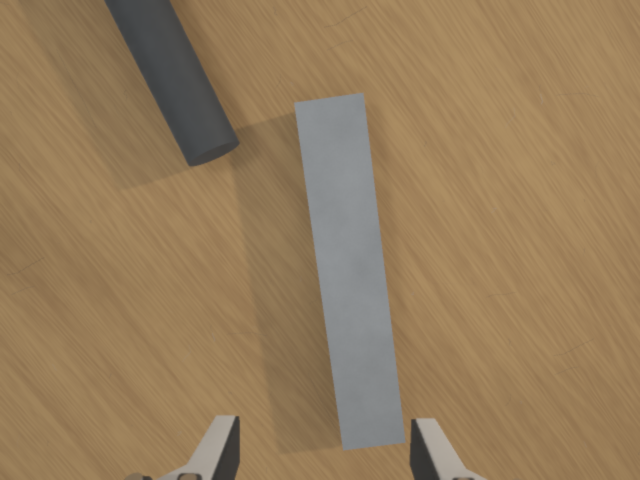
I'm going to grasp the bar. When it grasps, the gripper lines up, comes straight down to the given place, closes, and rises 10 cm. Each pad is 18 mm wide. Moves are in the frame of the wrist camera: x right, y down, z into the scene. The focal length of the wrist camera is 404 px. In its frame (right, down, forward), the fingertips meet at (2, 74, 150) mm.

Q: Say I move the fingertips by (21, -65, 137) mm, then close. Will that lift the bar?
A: Yes

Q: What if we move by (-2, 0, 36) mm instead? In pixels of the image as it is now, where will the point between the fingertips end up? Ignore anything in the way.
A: (320, 401)

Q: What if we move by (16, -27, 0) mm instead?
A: (369, 368)

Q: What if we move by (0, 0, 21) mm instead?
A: (324, 415)

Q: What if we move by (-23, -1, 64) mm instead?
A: (280, 378)
